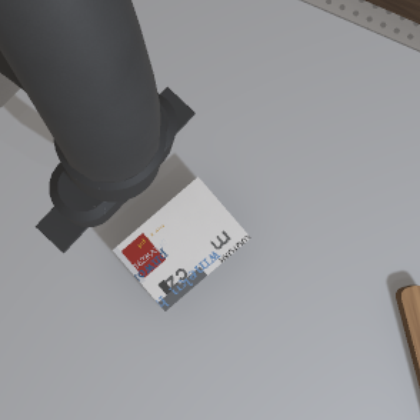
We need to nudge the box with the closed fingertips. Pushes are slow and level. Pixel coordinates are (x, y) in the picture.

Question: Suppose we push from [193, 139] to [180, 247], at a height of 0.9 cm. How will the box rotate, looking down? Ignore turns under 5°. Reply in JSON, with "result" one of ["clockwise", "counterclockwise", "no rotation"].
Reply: {"result": "clockwise"}
